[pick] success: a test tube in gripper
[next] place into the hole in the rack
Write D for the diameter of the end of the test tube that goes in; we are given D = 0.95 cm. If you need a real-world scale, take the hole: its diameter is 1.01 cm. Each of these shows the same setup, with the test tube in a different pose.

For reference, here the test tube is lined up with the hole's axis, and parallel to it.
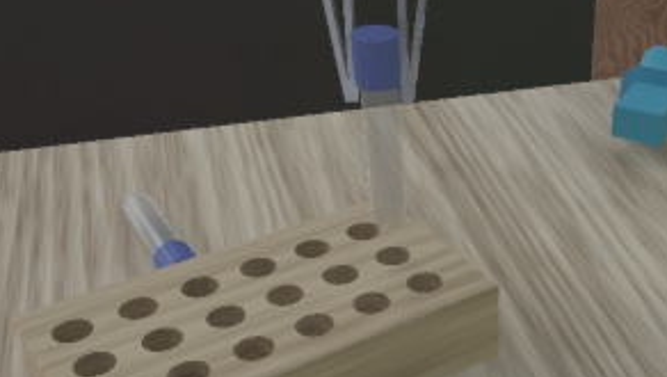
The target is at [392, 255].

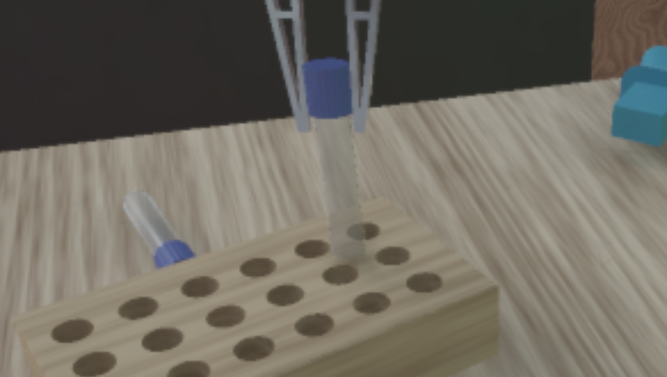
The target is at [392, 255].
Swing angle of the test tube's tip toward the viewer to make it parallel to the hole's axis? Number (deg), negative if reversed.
-7.5
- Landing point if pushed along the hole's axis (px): [349, 257]

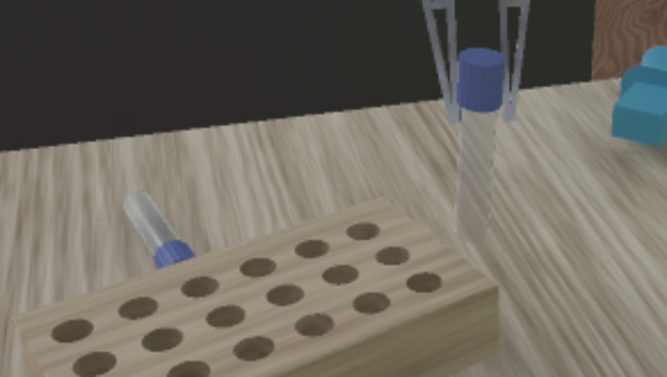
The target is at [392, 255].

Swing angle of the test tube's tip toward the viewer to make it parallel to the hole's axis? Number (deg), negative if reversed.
+1.1

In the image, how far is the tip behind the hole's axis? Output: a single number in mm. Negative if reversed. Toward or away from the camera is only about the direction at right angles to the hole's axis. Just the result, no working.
+1.2
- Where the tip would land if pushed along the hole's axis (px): [471, 250]

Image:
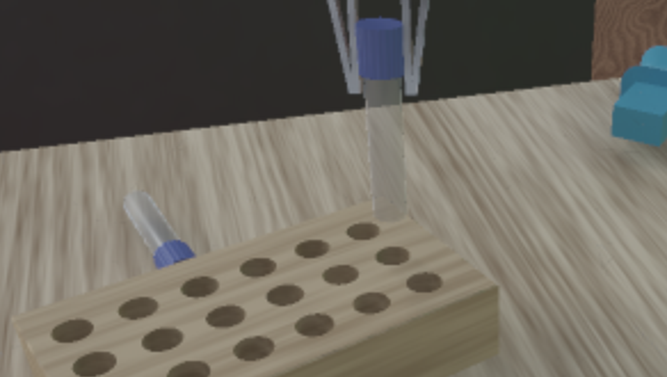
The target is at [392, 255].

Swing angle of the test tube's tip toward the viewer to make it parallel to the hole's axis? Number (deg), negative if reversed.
-4.7

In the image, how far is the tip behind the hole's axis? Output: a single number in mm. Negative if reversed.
+2.3
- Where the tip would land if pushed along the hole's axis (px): [393, 251]

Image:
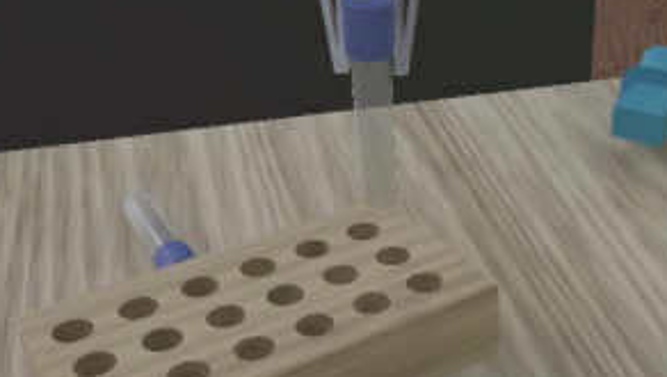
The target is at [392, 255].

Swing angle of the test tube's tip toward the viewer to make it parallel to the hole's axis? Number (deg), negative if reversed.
+1.2

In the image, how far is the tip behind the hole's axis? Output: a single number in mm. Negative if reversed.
-8.1
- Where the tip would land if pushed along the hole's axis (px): [386, 272]

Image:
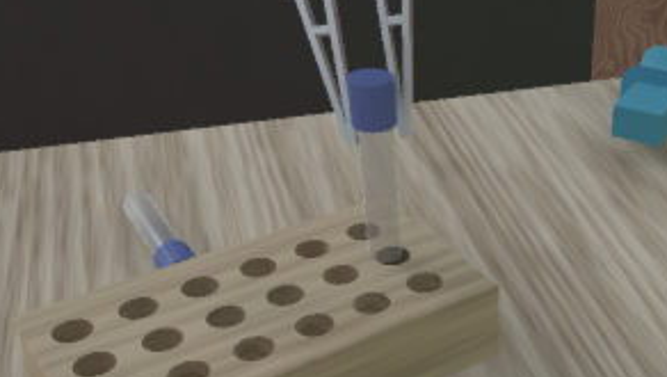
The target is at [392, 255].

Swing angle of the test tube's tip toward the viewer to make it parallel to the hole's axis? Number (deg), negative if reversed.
0.0
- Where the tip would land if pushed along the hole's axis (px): [386, 255]

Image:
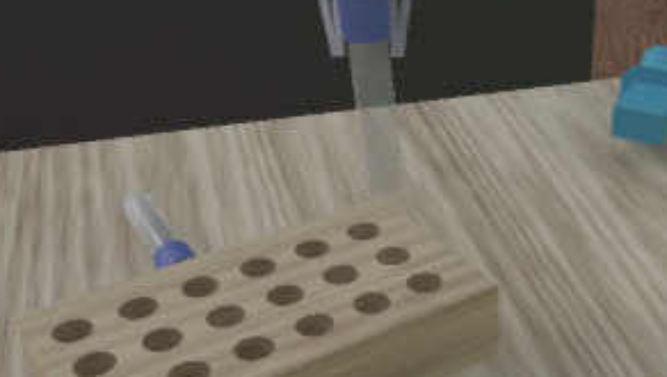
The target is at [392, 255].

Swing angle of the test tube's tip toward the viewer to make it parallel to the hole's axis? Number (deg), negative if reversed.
-0.4

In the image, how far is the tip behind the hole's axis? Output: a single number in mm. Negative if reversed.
-4.9
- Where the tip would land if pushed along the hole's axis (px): [392, 265]

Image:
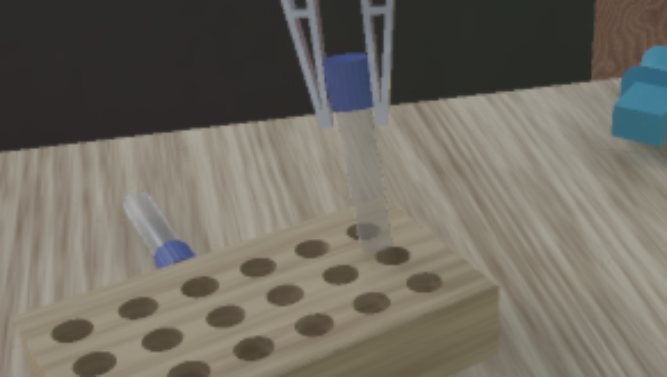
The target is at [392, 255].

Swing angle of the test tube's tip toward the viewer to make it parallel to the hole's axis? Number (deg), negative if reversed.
-10.6

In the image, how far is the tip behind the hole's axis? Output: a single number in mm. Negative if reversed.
+2.4
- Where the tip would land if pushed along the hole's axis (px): [377, 252]
